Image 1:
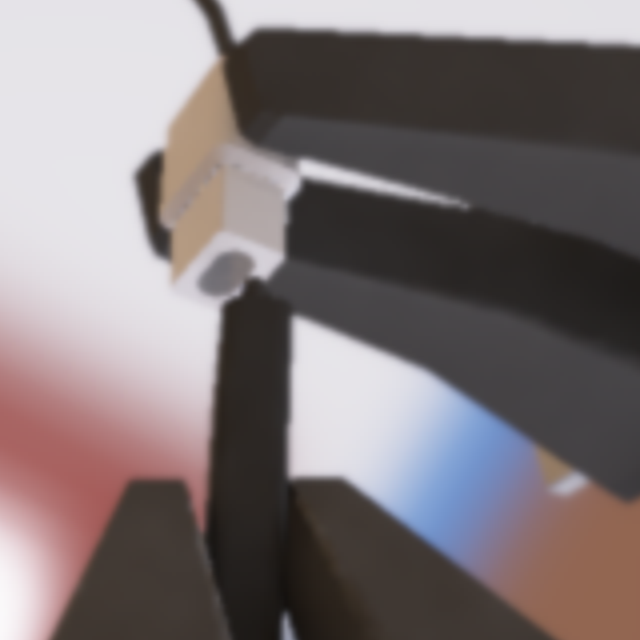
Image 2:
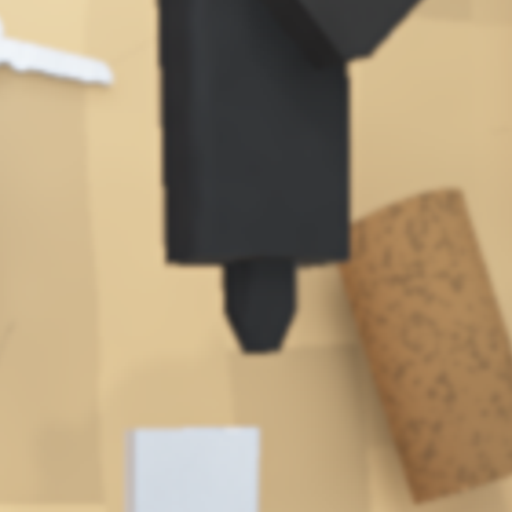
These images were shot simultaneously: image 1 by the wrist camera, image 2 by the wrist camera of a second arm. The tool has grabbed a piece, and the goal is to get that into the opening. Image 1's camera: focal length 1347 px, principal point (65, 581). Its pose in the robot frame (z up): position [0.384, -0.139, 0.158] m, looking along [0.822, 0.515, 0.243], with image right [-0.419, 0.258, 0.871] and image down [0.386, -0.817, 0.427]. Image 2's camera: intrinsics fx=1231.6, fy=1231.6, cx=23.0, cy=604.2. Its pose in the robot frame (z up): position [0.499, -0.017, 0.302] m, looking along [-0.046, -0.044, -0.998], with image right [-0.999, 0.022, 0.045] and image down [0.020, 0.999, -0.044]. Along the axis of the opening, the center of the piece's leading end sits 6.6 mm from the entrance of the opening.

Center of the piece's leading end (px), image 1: (254, 288)
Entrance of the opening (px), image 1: (225, 274)
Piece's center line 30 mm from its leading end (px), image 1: (240, 566)
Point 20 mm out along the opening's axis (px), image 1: (219, 437)
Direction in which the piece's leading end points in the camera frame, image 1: [0.10, -0.90, 0.43]
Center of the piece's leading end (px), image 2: (261, 353)
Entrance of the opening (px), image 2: (190, 429)
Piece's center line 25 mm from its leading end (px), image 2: (255, 59)
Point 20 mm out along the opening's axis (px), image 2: (191, 198)
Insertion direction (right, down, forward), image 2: [0.01, 0.99, 0.15]
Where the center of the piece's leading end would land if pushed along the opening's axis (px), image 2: (260, 428)
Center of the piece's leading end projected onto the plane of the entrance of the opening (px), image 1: (255, 235)
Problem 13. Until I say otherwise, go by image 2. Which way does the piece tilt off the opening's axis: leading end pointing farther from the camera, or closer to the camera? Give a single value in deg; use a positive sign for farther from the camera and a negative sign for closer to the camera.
0.4
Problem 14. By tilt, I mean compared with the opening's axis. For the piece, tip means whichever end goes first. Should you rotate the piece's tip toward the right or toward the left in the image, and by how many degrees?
Toward the left, 2.0°
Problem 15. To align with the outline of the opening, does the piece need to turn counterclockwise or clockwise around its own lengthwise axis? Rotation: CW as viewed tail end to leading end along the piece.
Clockwise
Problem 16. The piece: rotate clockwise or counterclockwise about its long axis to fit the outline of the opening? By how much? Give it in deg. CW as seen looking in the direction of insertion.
Clockwise, 27.2°
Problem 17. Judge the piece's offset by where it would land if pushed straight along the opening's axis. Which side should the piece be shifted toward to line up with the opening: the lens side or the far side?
the lens side
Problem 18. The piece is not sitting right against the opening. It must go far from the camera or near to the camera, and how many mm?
Near to the camera, by 2 mm.
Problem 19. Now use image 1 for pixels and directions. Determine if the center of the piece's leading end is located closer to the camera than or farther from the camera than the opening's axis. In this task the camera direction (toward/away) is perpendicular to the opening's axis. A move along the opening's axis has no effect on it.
Closer
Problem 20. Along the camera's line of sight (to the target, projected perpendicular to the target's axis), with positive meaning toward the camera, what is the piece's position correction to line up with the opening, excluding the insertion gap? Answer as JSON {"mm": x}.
{"mm": -6}
